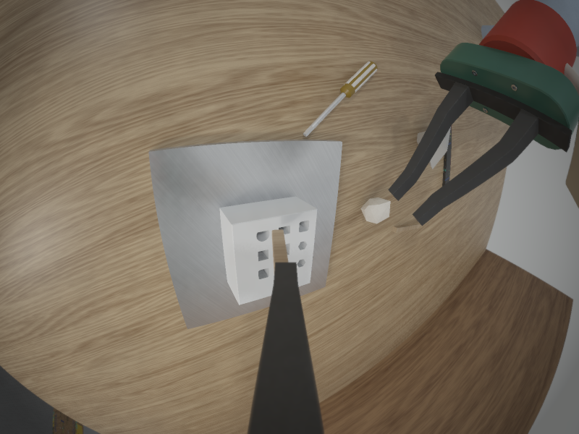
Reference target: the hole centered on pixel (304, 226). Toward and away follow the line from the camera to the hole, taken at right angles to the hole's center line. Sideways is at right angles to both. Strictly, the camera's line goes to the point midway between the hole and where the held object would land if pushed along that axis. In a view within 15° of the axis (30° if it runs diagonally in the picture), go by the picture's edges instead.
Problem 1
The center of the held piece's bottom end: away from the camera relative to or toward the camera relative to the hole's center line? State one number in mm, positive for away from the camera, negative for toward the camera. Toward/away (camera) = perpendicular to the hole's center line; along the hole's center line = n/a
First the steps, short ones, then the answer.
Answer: Tip at (277, 234), hole at (304, 226)
Gap along the axis ≈ 11.4 mm
Pushed straight in, it lands at (270, 228)
Its miss has a component of 24.6 px toward the camera
Scale that way ≈ 1.06 px/mm
Offset = 24.6 / 1.06 = 23.2 mm
=> -23.2
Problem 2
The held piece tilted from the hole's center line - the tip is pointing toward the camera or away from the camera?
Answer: away
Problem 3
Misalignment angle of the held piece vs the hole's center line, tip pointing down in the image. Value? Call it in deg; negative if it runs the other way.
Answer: -16
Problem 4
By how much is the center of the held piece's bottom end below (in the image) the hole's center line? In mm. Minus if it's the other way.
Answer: 16.9
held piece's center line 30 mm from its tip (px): (280, 259)
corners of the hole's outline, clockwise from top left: (299, 222), (309, 220), (308, 230), (298, 232)
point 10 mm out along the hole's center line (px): (311, 231)
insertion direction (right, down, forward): [-0.47, -0.36, 0.81]
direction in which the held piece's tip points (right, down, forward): [-0.08, -0.39, 0.92]
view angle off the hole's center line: 41°
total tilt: 24°
